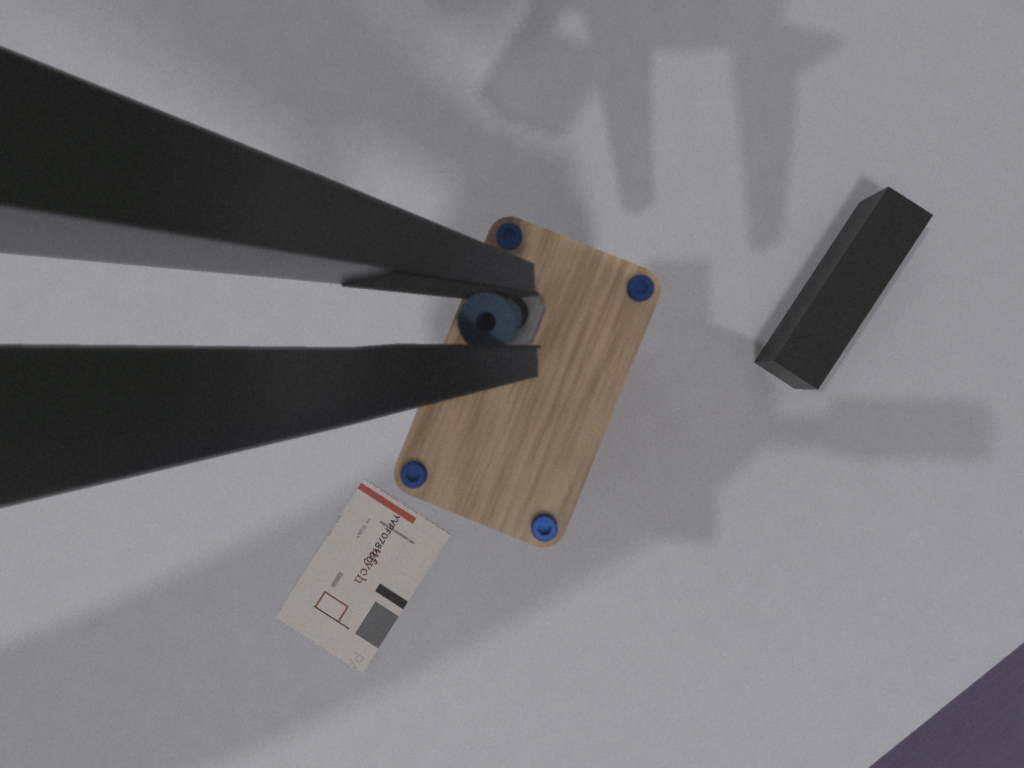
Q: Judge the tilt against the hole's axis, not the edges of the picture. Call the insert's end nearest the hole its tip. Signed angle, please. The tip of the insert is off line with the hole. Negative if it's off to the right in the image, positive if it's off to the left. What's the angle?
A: -6°
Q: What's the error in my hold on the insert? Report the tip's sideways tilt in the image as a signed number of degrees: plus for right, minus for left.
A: 6°
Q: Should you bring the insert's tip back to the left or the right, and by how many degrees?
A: The left, 6°
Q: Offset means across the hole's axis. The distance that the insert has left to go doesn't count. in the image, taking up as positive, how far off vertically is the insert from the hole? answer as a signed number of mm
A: -1.3 mm
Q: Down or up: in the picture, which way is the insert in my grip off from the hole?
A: down
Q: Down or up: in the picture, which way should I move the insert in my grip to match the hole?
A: up
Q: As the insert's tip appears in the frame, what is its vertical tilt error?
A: Tip tilted up
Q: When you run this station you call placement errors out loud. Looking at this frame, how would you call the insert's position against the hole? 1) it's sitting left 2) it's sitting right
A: 1
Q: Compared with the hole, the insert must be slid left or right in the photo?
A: Right
